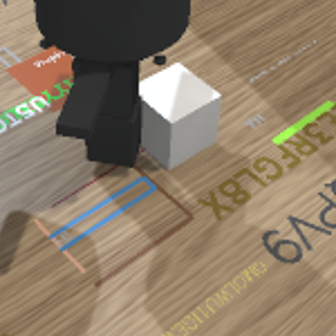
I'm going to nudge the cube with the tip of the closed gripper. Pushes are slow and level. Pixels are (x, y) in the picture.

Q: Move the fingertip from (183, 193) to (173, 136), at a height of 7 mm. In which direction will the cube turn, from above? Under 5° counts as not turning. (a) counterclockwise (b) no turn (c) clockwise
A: c
